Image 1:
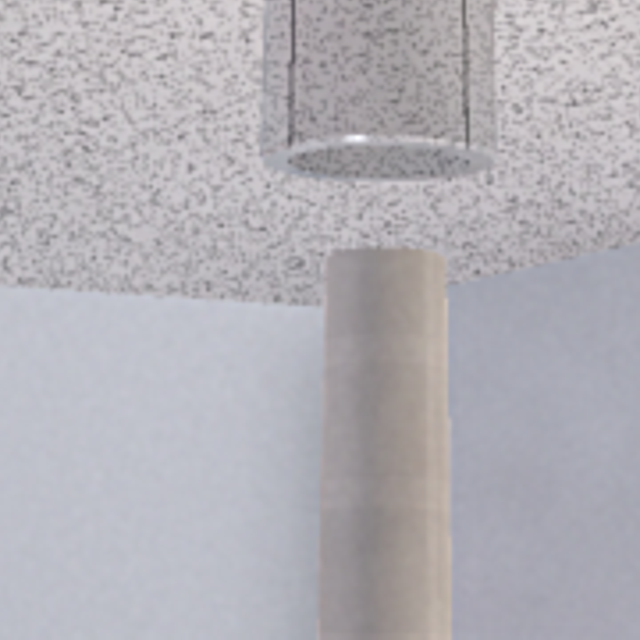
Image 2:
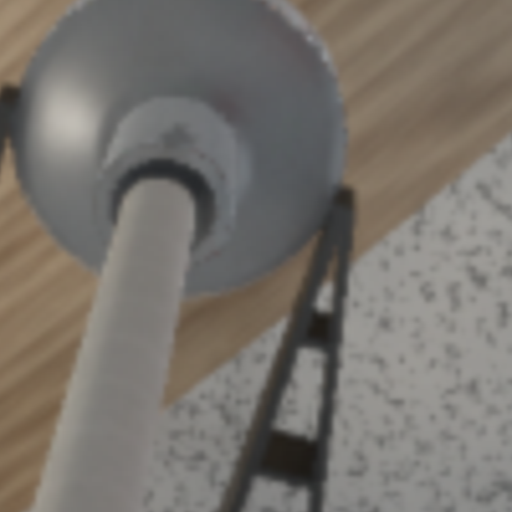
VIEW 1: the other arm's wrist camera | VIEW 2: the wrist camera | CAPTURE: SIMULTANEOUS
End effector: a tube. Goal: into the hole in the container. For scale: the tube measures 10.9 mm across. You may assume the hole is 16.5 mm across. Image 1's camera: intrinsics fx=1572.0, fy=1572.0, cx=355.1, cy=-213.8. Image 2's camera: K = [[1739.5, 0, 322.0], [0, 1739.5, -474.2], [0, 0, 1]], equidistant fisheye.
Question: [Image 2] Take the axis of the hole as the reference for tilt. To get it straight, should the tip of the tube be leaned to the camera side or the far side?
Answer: Lean it 6° to the far side.
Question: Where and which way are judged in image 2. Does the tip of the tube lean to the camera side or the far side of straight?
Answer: It leans to the camera side, by 6°.
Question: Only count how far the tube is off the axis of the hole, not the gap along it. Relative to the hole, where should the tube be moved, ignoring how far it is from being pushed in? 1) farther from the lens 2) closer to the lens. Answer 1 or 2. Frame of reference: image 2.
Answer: 1
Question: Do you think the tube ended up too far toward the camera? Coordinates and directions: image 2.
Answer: Yes
